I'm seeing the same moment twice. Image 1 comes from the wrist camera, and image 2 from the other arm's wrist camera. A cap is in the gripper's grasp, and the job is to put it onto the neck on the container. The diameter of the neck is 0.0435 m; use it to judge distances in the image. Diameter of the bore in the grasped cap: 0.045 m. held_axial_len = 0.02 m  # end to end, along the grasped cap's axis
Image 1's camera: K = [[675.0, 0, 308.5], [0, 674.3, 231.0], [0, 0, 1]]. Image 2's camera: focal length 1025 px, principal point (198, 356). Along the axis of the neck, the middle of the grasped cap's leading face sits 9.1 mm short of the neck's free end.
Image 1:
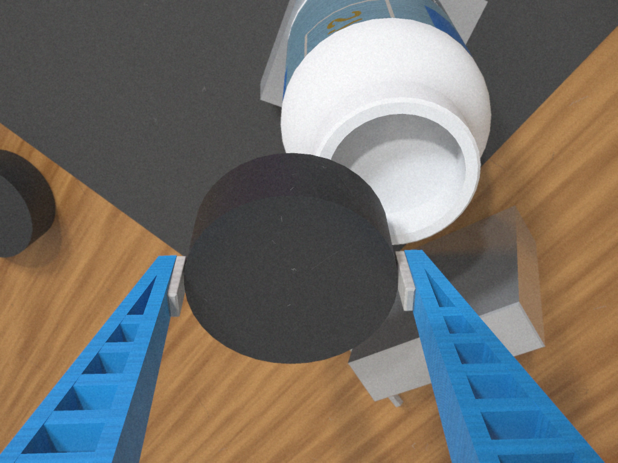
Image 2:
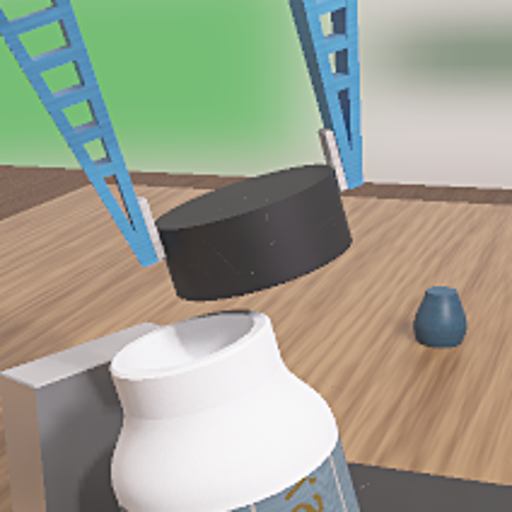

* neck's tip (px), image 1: (396, 177)
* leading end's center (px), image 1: (291, 238)
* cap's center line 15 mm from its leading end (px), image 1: (291, 274)
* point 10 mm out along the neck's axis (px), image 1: (400, 197)
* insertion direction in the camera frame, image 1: [0.00, -0.56, 0.83]
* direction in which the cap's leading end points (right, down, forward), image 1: [-0.02, -0.56, 0.83]
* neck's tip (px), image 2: (188, 340)
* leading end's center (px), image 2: (263, 265)
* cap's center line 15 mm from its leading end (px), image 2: (247, 213)
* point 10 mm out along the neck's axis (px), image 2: (177, 304)
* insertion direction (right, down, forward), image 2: [0.29, 0.91, 0.30]
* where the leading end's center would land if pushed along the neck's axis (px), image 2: (272, 297)
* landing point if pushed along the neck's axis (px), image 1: (292, 219)
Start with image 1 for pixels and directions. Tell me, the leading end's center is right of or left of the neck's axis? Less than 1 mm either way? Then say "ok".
left
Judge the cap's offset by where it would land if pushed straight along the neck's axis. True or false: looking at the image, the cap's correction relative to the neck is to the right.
True
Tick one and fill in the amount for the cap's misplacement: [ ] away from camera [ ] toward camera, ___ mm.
Away from camera, 10 mm
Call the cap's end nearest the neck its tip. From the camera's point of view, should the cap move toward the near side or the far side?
Toward the near side.
